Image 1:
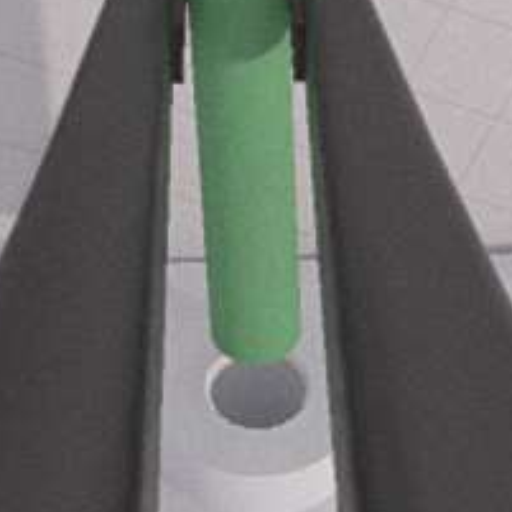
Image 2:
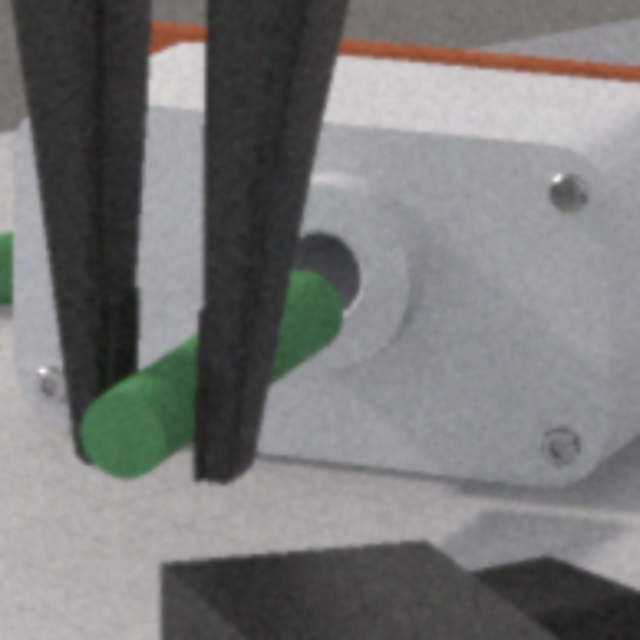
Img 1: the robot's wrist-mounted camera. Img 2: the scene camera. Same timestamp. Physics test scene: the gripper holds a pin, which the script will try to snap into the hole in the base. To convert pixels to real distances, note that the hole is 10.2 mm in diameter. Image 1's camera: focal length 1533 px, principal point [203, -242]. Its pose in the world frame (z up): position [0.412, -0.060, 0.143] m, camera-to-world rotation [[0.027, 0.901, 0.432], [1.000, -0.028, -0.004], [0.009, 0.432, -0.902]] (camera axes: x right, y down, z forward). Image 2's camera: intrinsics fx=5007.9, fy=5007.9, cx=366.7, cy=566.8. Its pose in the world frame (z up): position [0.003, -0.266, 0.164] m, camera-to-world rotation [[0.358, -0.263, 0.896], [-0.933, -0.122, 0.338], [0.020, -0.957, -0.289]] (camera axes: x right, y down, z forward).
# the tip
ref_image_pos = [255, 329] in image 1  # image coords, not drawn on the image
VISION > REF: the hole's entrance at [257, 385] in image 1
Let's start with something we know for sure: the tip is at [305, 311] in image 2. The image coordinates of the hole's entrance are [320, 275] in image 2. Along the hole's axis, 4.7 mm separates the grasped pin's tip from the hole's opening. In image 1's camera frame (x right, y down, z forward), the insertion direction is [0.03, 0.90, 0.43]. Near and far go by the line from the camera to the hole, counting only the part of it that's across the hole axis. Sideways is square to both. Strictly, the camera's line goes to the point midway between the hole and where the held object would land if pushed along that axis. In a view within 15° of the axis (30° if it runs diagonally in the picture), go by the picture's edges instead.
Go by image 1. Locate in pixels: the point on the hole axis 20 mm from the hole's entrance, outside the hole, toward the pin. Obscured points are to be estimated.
[255, 241]
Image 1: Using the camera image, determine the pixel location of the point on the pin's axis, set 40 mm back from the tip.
[238, 14]
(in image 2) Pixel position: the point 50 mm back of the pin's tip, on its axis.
[147, 418]
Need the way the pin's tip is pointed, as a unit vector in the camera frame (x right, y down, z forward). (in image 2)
[0.33, -0.28, 0.90]
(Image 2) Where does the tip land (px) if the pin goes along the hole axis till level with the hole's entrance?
[319, 302]
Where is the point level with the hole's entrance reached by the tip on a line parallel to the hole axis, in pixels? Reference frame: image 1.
[256, 361]
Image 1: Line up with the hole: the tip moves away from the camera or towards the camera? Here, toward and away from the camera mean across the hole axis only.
Towards
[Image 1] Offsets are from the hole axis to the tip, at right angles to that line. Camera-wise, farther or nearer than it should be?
Farther
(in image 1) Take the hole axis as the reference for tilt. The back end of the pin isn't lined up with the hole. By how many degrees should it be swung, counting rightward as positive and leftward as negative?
+2°
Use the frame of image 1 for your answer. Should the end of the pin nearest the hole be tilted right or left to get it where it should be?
left
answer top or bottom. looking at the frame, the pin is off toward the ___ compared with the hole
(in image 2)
bottom
